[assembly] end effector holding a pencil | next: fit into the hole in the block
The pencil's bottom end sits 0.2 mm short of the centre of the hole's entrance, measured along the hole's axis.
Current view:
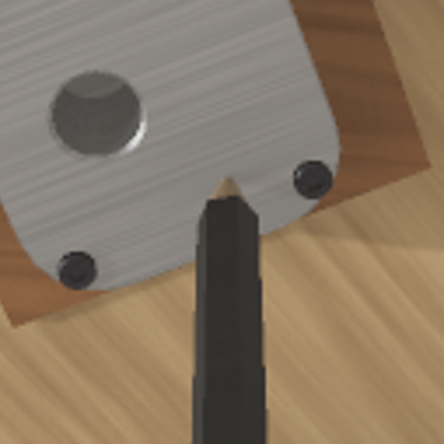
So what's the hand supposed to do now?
Tilt the pencil's tail end 6° to the right and 4° nearer to the camera, pivoting on its leading end. Move the pencil 15 mm to the left and 11 mm nearer to the camera. Then guide it straight in.
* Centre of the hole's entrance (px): (97, 117)
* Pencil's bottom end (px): (227, 175)
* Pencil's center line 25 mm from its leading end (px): (228, 277)
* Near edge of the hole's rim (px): (89, 76)
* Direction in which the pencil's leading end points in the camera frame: [0.00, -0.47, 0.88]
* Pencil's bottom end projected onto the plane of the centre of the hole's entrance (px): (227, 175)
